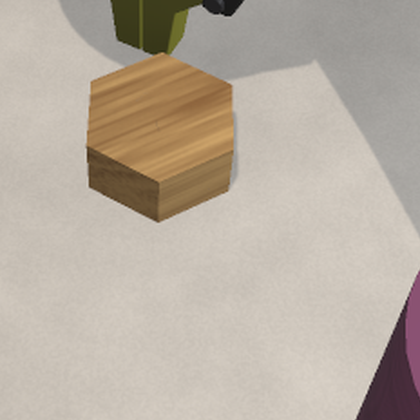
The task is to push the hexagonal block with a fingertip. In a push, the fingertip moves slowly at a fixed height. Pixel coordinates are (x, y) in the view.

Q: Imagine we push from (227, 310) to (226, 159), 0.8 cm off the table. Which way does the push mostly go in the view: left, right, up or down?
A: up

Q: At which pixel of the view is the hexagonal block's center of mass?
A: (160, 136)

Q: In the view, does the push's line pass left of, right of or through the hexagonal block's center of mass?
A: Right of it

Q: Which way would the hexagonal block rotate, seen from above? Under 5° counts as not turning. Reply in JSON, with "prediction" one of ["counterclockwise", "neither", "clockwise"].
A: {"prediction": "counterclockwise"}
